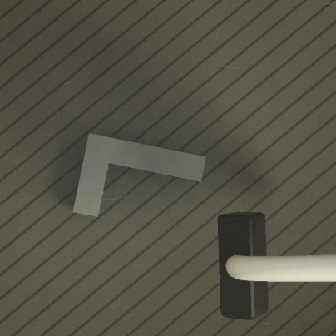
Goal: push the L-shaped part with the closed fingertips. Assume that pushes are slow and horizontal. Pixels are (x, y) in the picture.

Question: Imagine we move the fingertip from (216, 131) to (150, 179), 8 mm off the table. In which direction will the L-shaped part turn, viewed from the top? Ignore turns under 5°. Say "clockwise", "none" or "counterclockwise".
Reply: clockwise
